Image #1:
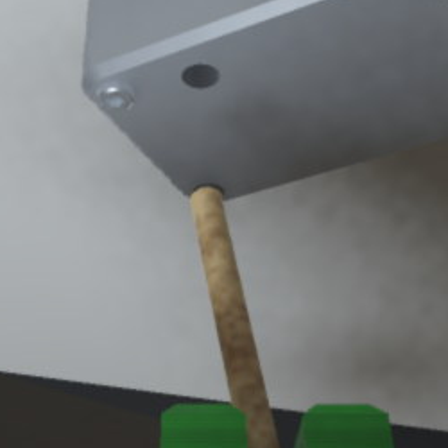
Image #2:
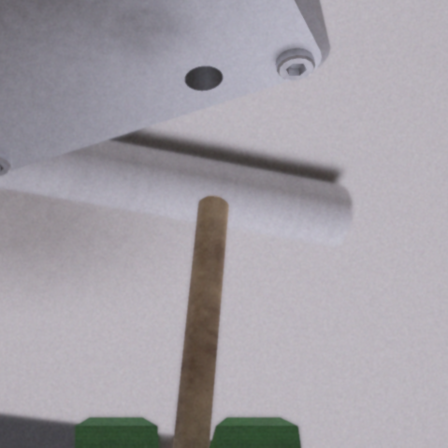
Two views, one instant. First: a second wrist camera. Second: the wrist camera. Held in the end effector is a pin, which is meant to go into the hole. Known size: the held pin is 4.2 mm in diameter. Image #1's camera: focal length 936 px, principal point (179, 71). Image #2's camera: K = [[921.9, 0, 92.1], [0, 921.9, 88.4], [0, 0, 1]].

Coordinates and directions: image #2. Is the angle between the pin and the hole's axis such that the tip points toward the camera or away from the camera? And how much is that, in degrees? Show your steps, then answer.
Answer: If it were straight, the pin would be seen about 57° from end-on
It's seen about 58° from end-on
Its rear end leans 58 - 57 = 1° away from the camera, so its tip points toward the camera
Answer: toward, 1 degree
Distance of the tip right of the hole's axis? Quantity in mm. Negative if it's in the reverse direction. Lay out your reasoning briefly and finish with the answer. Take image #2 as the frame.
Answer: Tip at (214, 200), hole at (203, 78)
Gap along the axis ≈ 21.2 mm
Pushed straight in, it lands at (202, 82)
Its miss has a component of 2.1 px left
Scale that way ≈ 6.73 px/mm
Offset = 2.1 / 6.73 = 0.3 mm
Answer: -0.3
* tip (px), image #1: (204, 192)
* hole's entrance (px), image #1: (200, 76)
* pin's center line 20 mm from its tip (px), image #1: (233, 328)
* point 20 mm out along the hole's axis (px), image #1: (202, 188)
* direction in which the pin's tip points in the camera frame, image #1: [-0.16, -0.73, 0.66]
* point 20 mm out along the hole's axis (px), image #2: (215, 190)
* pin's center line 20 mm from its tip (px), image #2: (201, 339)
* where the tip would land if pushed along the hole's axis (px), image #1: (201, 73)
